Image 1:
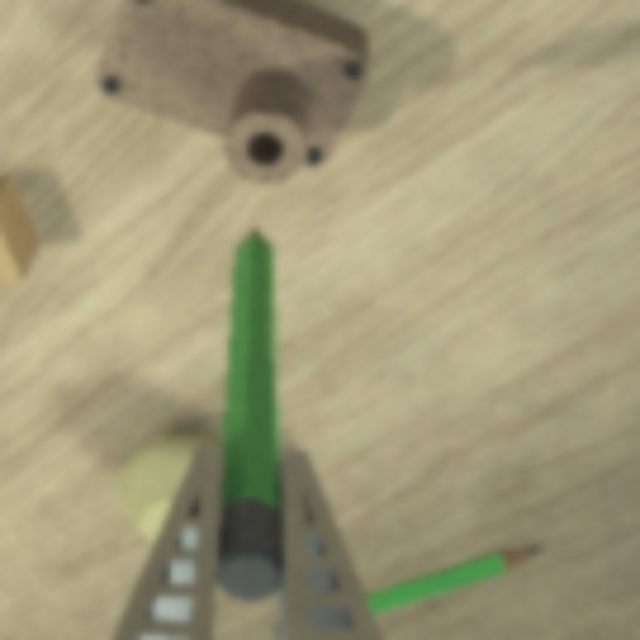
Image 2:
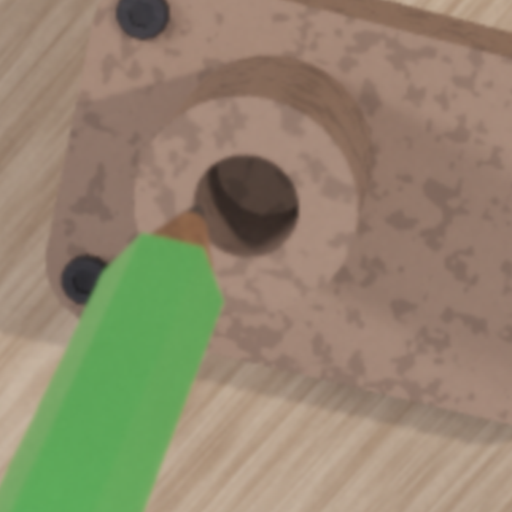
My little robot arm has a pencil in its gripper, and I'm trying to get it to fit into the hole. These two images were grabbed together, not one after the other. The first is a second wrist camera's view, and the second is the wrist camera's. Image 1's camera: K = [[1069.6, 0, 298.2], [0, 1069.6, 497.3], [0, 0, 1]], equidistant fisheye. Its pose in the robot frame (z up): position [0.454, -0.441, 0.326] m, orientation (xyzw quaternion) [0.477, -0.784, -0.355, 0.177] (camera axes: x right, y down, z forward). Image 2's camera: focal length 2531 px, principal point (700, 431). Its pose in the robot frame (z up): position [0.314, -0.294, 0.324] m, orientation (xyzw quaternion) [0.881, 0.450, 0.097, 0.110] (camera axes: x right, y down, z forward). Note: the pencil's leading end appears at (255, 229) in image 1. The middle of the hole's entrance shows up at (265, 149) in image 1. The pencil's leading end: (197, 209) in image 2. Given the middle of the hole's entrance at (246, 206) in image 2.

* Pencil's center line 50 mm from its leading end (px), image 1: (253, 310)
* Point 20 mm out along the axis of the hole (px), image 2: (225, 246)
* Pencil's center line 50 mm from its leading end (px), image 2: (84, 468)
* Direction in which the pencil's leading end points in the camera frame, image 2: [0.00, -0.47, 0.88]
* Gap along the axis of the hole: 32.9 mm
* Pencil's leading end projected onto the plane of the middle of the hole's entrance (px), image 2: (234, 148)
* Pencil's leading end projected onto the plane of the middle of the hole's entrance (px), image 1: (266, 168)

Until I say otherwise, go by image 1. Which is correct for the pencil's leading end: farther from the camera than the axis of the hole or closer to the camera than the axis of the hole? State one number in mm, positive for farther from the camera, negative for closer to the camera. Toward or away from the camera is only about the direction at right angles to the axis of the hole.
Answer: 6.2

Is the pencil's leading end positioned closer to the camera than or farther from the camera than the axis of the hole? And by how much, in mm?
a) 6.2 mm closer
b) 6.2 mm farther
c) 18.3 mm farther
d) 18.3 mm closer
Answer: b

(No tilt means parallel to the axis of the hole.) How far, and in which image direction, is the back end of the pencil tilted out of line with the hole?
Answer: 3° to the right

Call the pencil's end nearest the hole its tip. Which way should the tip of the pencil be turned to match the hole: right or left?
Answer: Right

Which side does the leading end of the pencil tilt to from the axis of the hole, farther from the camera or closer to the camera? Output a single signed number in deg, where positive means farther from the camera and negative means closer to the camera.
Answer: 12

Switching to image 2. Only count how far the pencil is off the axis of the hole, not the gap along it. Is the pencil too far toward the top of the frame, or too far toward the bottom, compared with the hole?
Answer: Too far toward the top

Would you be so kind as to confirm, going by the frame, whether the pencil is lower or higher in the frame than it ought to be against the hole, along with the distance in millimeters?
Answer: Higher, 6.3 mm
